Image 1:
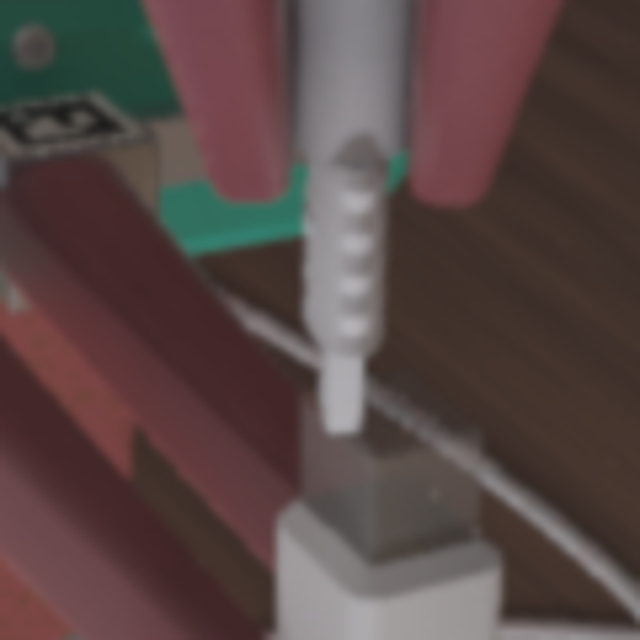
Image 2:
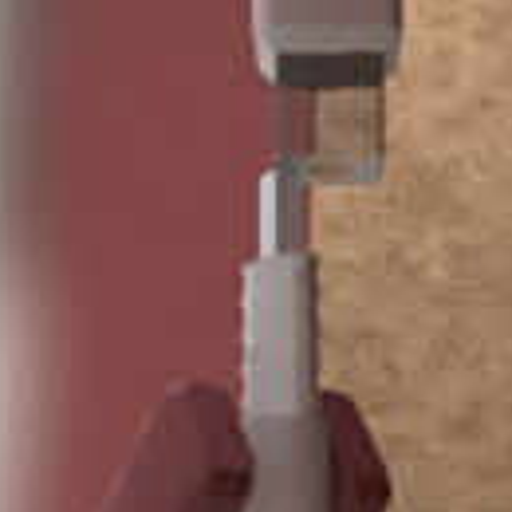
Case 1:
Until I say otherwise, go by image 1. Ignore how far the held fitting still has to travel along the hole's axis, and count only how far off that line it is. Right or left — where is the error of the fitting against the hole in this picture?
Left
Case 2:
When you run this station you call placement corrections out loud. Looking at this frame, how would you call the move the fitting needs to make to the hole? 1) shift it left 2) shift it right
2
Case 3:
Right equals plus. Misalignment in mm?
-3.1 mm
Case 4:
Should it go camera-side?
No.
